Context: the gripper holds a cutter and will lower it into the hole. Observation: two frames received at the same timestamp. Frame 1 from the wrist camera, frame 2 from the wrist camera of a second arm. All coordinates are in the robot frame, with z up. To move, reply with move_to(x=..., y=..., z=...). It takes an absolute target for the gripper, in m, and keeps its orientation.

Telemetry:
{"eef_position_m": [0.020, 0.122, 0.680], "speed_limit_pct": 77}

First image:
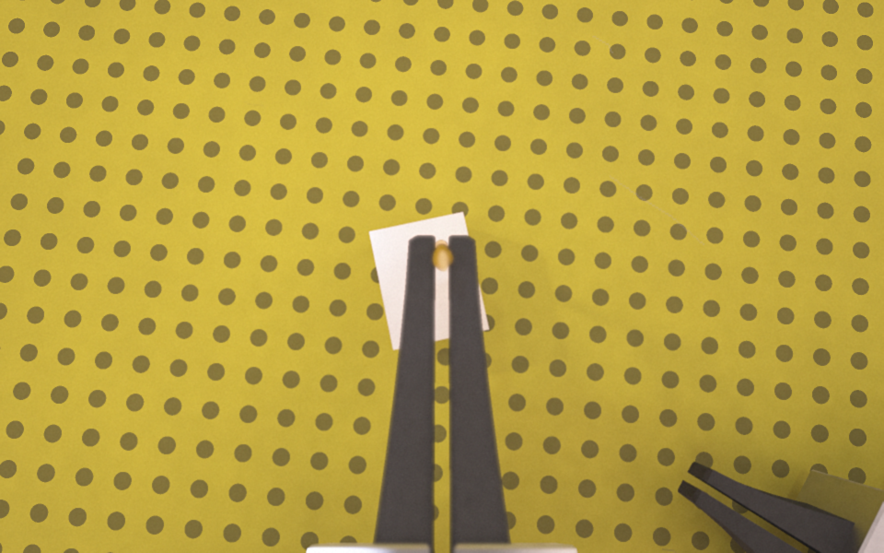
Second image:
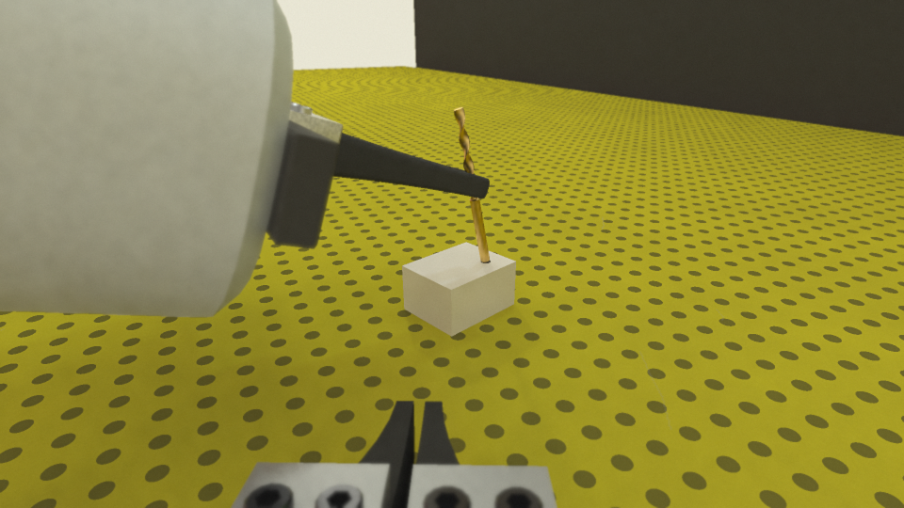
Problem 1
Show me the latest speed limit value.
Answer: 77%

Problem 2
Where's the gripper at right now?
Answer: [0.020, 0.122, 0.680]

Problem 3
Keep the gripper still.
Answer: move_to(x=0.020, y=0.122, z=0.680)
